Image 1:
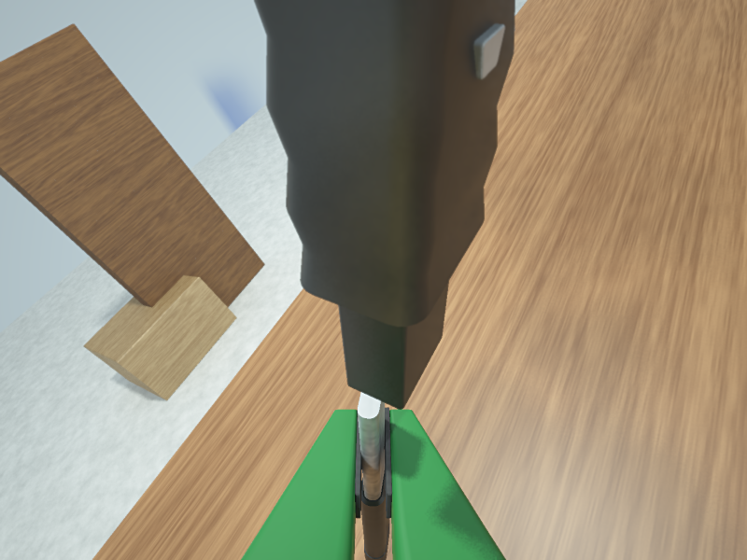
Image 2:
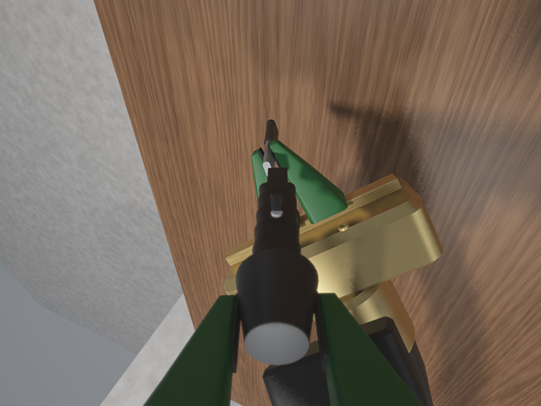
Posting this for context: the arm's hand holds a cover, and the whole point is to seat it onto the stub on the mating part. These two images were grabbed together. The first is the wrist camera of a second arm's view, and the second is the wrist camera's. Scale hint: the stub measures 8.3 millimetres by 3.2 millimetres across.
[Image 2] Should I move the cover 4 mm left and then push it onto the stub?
No. Roll the cover 19 deg counterclockwise, as seen from its tail end. Then make that move, and slide it straight on.
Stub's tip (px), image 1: x=371, y=393
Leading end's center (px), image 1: x=396, y=360
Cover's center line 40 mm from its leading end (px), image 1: x=402, y=16
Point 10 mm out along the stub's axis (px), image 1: x=369, y=351
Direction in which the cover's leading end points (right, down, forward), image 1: [0.03, 0.72, 0.69]
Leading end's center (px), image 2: x=277, y=181
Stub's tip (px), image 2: x=268, y=170
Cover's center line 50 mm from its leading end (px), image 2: x=277, y=264
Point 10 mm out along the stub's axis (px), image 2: x=267, y=180
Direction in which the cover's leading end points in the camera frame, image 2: [0.02, -0.52, 0.85]
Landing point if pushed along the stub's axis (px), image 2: x=278, y=170
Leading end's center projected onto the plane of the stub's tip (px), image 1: x=395, y=406
